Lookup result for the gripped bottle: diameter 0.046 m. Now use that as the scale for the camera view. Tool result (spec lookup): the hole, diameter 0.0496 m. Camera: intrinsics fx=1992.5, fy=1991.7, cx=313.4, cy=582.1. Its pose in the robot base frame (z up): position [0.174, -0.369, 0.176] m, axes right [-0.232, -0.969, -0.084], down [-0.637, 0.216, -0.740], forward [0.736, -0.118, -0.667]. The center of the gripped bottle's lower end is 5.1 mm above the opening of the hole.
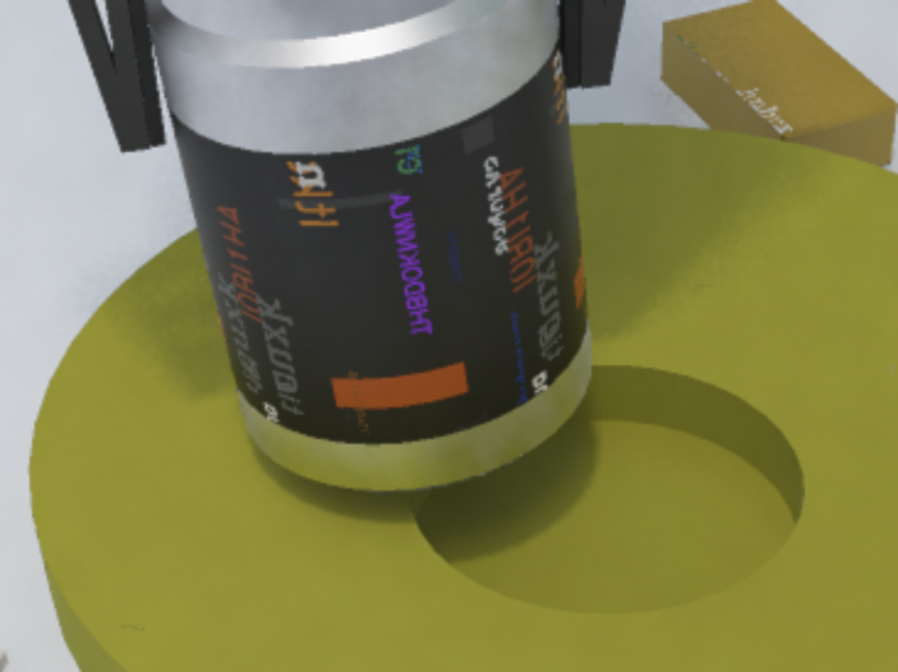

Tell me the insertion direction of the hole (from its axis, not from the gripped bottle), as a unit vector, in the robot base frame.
[0.00, 0.00, -1.00]
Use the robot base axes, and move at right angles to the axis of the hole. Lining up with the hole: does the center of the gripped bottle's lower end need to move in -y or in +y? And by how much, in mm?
-y, 18.7 mm
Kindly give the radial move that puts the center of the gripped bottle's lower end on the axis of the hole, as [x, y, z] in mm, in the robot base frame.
[-19.9, -18.7, 0.0]
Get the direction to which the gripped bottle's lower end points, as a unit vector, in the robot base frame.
[-0.03, -0.08, -1.00]
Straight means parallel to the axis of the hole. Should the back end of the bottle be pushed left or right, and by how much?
Right, 5.0°
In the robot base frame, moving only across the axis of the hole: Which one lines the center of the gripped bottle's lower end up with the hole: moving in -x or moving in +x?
-x
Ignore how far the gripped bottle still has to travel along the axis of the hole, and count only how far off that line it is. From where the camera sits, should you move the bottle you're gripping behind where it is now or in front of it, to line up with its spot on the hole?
In front
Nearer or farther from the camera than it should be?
farther
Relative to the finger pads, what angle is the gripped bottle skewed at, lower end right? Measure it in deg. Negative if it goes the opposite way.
+4.9
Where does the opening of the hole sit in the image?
(603,480)
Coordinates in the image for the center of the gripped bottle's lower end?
(417,389)
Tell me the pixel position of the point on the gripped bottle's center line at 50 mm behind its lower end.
(357,40)
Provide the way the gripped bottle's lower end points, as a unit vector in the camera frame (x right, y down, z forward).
[0.17, 0.74, 0.65]
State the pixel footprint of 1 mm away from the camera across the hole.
5.0
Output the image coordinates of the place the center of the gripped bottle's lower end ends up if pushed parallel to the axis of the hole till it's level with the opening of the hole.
(418,420)
